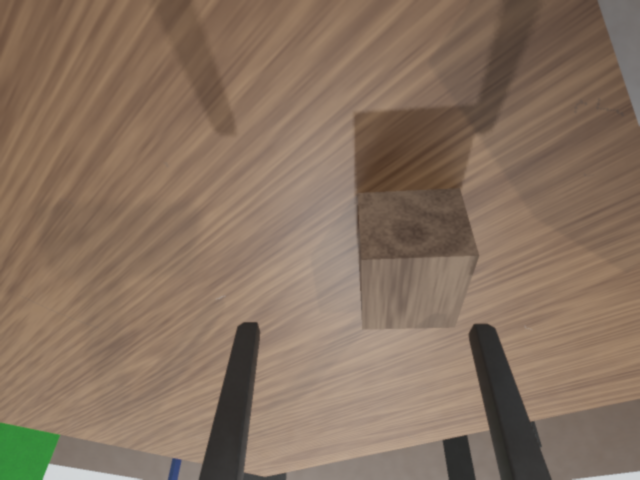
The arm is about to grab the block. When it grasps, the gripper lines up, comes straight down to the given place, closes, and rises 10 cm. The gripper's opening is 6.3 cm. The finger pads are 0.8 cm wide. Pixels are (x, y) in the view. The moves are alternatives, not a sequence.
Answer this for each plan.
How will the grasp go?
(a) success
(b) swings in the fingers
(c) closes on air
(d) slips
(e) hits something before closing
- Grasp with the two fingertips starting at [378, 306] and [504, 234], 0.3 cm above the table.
d
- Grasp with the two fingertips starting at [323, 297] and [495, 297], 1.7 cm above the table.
a
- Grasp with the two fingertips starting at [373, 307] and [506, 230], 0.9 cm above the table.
d
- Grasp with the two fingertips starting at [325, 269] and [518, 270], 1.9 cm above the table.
a
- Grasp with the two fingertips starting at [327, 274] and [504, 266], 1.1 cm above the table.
a
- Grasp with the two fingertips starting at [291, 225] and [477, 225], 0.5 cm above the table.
a
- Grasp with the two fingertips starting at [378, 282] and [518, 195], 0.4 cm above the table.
d
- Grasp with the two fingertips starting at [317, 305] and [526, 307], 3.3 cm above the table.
c
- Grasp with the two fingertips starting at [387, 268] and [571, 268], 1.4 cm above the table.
e
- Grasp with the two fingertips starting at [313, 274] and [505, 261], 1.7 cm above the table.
a
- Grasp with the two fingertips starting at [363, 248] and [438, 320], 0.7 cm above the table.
e
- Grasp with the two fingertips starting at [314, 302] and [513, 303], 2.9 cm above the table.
c
